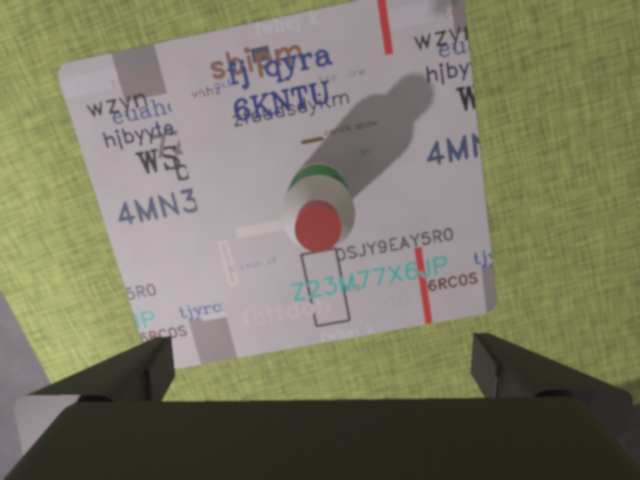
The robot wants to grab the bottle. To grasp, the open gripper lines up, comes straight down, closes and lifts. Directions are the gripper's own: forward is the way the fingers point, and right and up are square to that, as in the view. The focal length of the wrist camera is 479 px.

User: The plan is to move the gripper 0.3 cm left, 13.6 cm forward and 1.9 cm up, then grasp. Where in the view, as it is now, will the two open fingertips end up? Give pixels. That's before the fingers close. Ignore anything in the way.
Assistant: (230, 223) and (403, 221)

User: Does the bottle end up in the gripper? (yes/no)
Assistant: yes

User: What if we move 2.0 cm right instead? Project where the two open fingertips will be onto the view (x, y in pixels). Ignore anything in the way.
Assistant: (229, 355) and (527, 352)

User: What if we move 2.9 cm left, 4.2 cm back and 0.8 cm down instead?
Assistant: (32, 454) and (413, 450)
